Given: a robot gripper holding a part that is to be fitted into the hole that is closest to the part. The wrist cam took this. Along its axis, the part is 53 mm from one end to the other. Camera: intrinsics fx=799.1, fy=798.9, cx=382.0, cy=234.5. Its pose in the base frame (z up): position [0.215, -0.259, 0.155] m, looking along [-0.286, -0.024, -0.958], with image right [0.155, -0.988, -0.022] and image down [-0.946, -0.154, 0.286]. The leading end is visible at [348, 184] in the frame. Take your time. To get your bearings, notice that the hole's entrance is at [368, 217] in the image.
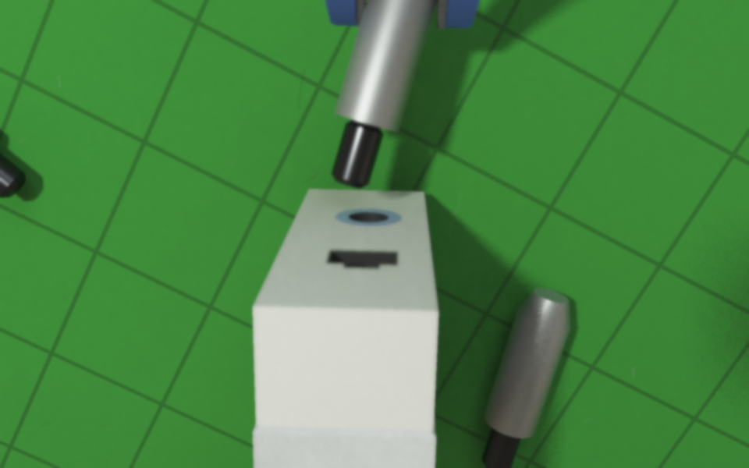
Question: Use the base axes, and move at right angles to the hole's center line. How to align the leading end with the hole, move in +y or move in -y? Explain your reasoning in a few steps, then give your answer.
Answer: Move right ≈ 4.6 mm, along [0.13, -0.99, -0.05]
Move away from the camera ≈ 1.1 mm, along [-0.01, 0.05, -1.00]
y: 4.6 × -0.99 + 1.1 × 0.05 = -4.5 mm
=> -y
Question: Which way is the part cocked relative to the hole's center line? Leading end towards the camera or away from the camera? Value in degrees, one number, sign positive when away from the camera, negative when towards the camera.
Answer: -8
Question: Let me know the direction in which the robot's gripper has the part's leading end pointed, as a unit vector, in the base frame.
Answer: [-0.98, 0.13, 0.15]
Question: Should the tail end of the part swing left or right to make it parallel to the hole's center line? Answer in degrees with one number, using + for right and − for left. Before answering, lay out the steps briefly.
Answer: Leading end at [348, 184]
30 mm back along its center line: [387, 50]
If it were straight, that would be at [349, 44]
The difference has a component of 38.2 px right
At about 4.73 px/mm, that's 38.2 / 4.73 = 8.1 mm
Its tail end leans asin(8.1 / 30) = 16° that way, so its leading end points left
=> -16
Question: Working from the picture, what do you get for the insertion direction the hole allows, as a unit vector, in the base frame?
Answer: [-0.99, -0.13, 0.00]
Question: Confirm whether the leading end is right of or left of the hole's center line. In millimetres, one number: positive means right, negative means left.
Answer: -4.6
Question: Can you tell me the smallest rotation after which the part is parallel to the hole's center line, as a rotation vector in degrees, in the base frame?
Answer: [1, -9, 15]
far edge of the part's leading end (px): [347, 183]
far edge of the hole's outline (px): [368, 211]
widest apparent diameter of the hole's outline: 41 px
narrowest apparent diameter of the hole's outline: 11 px
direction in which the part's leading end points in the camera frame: [-0.29, 0.95, 0.13]
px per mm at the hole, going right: 4.5
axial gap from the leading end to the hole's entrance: 7.6 mm
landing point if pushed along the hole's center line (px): [348, 218]
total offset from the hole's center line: 4.7 mm
